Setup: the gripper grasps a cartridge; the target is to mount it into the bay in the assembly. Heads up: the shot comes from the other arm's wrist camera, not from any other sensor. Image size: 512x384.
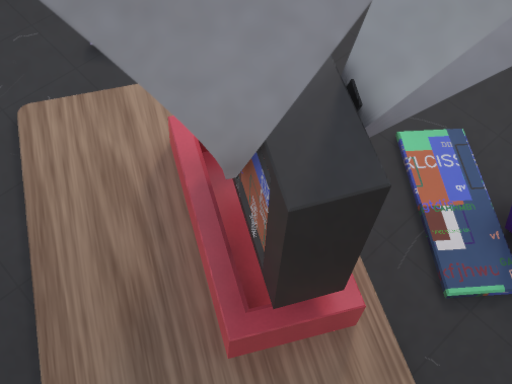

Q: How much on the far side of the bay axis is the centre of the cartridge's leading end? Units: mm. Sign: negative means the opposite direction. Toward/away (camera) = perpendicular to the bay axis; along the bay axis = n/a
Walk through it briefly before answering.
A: Leading end at [275, 202], bay at [257, 201]
Gap along the axis ≈ 7.2 mm
Pushed straight in, it lands at [272, 215]
Its miss has a component of 12.0 px closer to the camera
Scale that way ≈ 2.97 px/mm
Offset = 12.0 / 2.97 = 4.0 mm
Answer: -4.0

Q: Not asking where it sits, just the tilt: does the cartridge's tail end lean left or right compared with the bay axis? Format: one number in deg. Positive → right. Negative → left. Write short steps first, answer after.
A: Leading end at [275, 202]
30 mm back along its center line: [281, 145]
If it were straight, that would be at [286, 136]
The difference has a component of 3.6 px left
At about 4.27 px/mm, that's 3.6 / 4.27 = 0.8 mm
Its tail end leans asin(0.8 / 30) = 2° that way, so its leading end points right
Answer: -2

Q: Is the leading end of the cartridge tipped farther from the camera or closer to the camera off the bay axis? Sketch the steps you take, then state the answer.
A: Leading end at [275, 202]
30 mm back along its center line: [281, 145]
If it were straight, that would be at [286, 136]
The difference has a component of 9.3 px closer to the camera
At about 3.37 px/mm, that's 9.3 / 3.37 = 2.8 mm
Its tail end leans asin(2.8 / 30) = 5° that way, so its leading end points farther from the camera
Answer: Farther

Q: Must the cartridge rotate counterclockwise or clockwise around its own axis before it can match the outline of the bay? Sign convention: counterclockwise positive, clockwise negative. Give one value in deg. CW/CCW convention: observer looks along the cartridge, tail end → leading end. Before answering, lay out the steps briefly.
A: Across its leading end, its midline runs from [243, 210] to [305, 194]
Matched to the bay, that would run from [243, 210] to [305, 194]
So it's rolled about 0°
Answer: 0

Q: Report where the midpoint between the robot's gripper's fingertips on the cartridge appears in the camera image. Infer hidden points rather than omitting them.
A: [275, 158]
